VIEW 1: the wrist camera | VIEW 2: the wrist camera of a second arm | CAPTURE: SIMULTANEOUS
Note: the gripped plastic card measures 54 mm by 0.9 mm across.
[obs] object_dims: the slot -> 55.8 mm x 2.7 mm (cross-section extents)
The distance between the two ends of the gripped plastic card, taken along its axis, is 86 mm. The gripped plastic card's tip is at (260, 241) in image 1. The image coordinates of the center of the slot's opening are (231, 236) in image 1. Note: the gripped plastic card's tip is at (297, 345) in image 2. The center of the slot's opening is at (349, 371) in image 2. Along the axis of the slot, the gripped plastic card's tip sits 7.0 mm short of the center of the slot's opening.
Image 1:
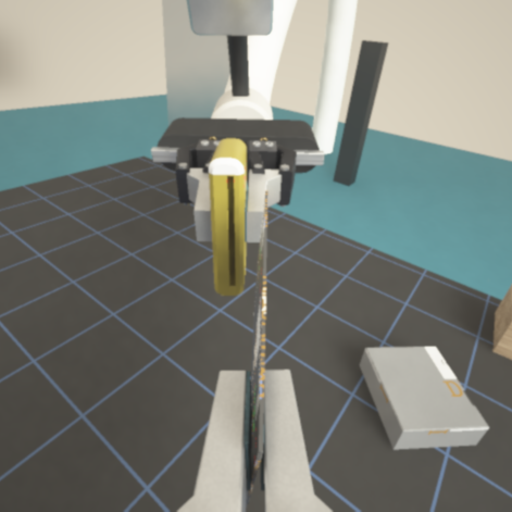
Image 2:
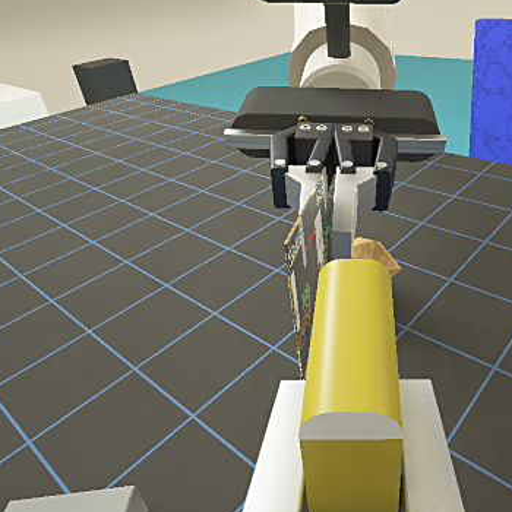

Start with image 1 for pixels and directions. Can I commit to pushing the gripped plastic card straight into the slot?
No. Tilt the gripped plastic card's tail end 15° toward the viewer, pivoting on its tip. Turn it 3° anticlockwise, as seen from its tail end. Move the gripped plastic card 12.9 mm to the left and 2.1 mm away from the viewer. Then slide it straight in.
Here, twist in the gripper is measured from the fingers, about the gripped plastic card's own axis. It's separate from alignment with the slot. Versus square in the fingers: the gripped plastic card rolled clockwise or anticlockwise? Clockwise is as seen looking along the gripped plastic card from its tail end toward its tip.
Clockwise
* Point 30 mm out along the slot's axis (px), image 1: (226, 275)
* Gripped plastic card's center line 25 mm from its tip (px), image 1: (259, 288)
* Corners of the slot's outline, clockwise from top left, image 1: (227, 176), (233, 176), (235, 286), (229, 286)
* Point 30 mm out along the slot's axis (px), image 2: (352, 288)
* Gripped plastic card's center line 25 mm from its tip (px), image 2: (311, 298)
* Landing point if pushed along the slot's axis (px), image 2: (294, 367)
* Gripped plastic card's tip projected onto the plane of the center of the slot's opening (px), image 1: (260, 234)
